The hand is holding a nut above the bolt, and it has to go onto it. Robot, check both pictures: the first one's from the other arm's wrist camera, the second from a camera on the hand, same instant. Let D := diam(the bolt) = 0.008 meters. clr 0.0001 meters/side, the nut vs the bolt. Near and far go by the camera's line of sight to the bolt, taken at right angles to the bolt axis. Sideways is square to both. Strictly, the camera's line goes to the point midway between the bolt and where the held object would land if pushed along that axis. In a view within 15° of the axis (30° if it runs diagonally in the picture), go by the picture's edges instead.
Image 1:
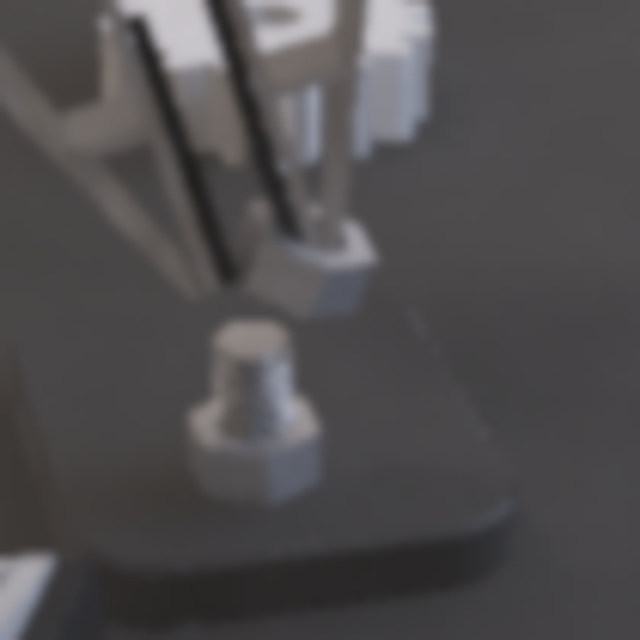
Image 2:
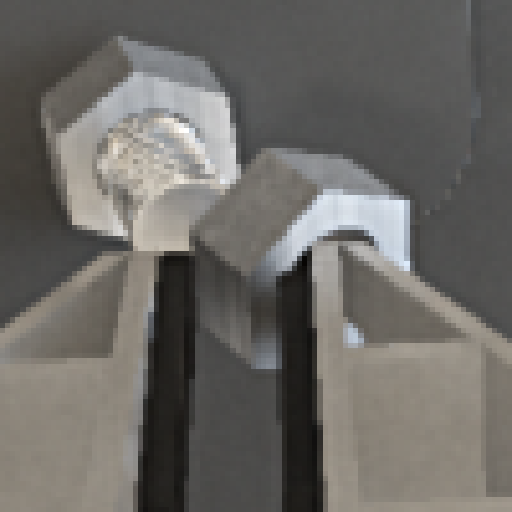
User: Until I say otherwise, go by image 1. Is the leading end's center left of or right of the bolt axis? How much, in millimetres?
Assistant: 4.2 mm right
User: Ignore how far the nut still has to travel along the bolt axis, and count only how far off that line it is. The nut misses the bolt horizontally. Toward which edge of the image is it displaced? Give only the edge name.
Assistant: right
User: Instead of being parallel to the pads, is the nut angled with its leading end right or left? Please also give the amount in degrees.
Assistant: Can't tell exactly from this view: somewhere between 73° left and 24° left. I'd look again from closer, or from another side.
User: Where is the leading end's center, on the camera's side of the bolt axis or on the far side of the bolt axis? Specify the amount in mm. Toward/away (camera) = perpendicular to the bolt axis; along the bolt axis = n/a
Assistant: 2.0 mm to the far side
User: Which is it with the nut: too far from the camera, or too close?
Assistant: Too far from the camera, 2.0 mm.
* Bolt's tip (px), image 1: (252, 336)
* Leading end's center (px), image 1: (291, 284)
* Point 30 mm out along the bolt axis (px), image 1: (248, 78)
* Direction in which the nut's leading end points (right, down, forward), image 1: [-0.40, 0.80, 0.44]
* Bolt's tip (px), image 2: (186, 229)
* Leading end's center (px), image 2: (270, 236)
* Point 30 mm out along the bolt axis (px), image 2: (317, 472)
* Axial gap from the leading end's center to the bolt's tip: 5.3 mm
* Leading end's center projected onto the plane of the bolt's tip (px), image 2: (248, 200)
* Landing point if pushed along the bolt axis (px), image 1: (292, 328)
